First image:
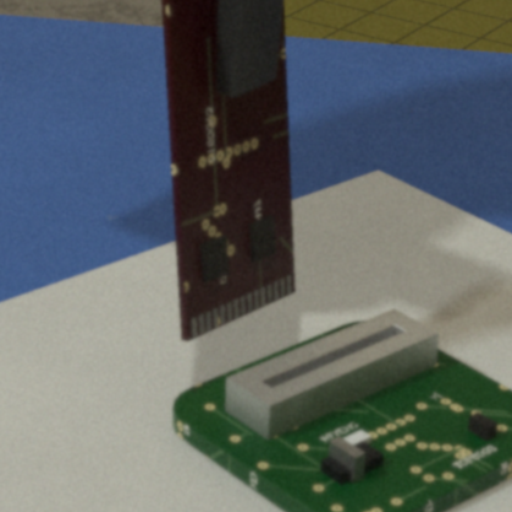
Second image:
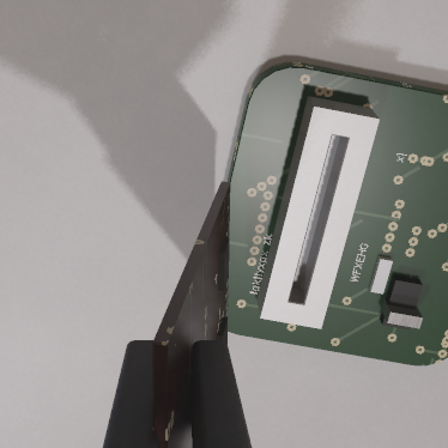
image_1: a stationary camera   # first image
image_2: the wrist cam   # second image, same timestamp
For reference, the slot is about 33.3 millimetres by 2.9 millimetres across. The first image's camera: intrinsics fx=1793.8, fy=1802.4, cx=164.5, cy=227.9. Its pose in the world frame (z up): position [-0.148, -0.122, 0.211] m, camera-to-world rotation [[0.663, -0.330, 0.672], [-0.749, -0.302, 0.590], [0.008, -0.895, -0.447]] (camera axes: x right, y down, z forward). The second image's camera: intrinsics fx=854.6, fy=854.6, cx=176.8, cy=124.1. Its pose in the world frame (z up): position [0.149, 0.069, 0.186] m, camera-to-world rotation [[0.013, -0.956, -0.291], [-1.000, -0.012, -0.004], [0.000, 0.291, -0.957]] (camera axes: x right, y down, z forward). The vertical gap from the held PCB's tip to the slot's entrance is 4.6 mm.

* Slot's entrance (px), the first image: (335, 354)
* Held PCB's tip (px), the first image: (240, 316)
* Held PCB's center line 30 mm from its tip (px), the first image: (232, 159)
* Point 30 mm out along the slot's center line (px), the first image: (343, 207)
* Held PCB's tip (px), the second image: (224, 267)
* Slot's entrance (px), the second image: (317, 222)
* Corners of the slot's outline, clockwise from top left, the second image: (332, 135), (348, 138), (303, 304), (288, 301)
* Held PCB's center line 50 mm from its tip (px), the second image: (179, 416)
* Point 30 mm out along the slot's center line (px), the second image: (349, 303)
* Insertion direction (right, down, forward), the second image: [0.00, -0.29, 0.96]
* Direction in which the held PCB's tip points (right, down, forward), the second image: [0.16, -0.20, 0.97]
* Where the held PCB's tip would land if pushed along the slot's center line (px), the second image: (223, 256)
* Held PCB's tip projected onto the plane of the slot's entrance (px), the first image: (239, 337)
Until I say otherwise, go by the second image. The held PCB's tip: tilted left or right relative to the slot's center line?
Right
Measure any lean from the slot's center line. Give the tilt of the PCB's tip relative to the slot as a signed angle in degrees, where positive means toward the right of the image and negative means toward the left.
+7.8°
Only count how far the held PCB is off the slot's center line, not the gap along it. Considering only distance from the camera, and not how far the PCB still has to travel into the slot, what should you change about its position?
Move it closer to the camera
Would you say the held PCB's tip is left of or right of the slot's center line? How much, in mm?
Left, 18.2 mm
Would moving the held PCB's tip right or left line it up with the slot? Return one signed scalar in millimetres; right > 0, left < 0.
+18.2
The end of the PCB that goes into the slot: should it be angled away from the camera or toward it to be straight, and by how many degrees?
Toward the camera, 7.4°
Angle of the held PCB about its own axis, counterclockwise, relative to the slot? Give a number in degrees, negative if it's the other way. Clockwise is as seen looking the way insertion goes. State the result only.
+11.2
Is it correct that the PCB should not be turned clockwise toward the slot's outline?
No
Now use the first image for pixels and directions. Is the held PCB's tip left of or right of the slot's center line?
Left
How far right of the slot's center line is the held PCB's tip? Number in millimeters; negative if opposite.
-17.8
